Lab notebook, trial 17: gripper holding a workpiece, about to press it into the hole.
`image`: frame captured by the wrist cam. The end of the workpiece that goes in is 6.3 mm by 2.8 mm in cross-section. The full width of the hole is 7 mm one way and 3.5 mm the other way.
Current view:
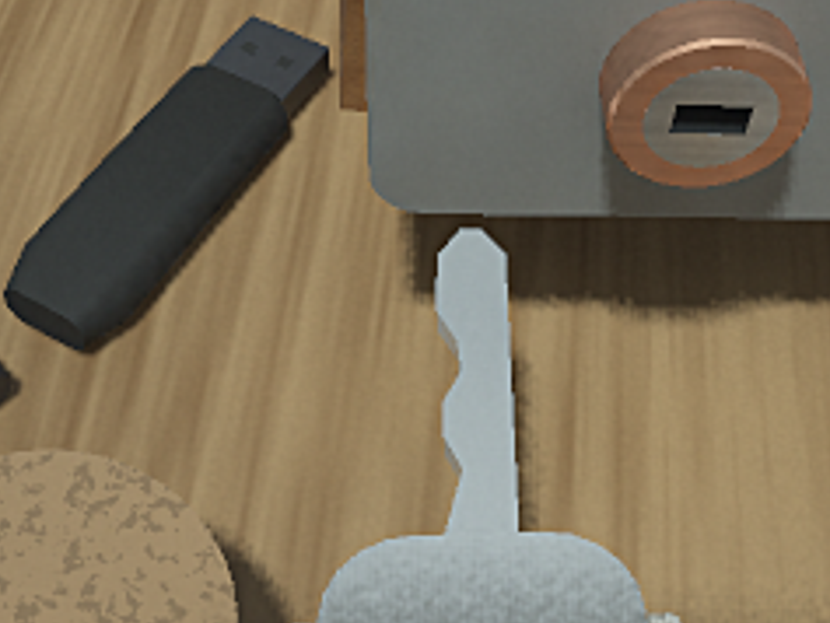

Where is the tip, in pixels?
[470, 239]
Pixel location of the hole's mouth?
[711, 119]
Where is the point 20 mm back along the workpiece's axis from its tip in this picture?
[474, 418]
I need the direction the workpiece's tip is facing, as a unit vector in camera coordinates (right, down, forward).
[-0.08, -0.74, 0.66]
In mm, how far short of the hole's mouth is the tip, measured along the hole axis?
1.7 mm
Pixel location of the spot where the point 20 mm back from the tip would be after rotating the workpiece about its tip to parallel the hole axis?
[488, 423]
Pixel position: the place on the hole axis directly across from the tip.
[715, 133]
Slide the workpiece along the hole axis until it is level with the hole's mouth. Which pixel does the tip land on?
[468, 225]
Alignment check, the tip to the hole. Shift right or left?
right
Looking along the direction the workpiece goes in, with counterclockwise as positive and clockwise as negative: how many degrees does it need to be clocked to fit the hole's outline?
-6.6°
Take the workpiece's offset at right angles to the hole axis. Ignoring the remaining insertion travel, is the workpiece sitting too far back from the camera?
Yes.
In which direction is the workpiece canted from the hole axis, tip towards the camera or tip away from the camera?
away
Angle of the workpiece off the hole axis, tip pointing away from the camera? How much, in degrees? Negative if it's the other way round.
3.0
